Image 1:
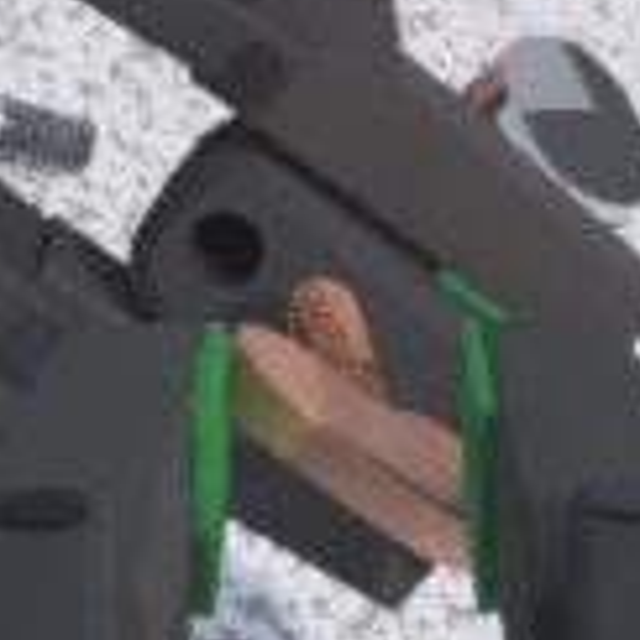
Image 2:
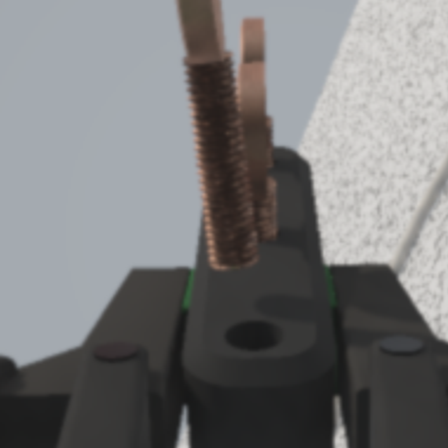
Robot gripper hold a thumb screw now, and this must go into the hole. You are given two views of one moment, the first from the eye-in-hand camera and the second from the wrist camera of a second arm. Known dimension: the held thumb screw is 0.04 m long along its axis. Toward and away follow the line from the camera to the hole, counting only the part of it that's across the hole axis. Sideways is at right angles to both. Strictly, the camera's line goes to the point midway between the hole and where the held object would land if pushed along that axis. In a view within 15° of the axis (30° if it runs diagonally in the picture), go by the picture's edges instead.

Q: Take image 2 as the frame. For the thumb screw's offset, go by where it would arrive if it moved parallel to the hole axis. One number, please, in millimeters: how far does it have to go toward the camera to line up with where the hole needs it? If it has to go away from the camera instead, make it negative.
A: +9 mm
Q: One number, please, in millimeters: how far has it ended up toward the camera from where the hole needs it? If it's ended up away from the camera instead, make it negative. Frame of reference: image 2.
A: -9 mm
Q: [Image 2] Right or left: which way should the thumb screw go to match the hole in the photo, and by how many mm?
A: Right, 2 mm
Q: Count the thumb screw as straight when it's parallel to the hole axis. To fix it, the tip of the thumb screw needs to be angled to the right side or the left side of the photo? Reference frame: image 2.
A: It needs to be angled to the left side.
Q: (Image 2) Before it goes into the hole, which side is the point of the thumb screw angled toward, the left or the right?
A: It's angled toward the right.
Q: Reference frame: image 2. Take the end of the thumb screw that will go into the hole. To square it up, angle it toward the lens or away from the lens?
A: Away from the lens
